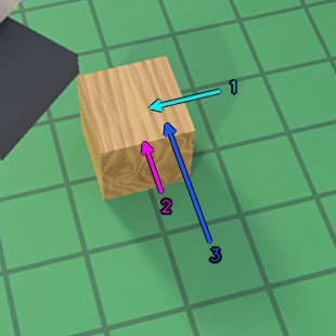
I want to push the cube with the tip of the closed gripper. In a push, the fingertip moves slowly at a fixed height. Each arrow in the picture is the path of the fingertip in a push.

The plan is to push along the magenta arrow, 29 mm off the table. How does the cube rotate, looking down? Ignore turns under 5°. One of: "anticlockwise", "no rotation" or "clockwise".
no rotation
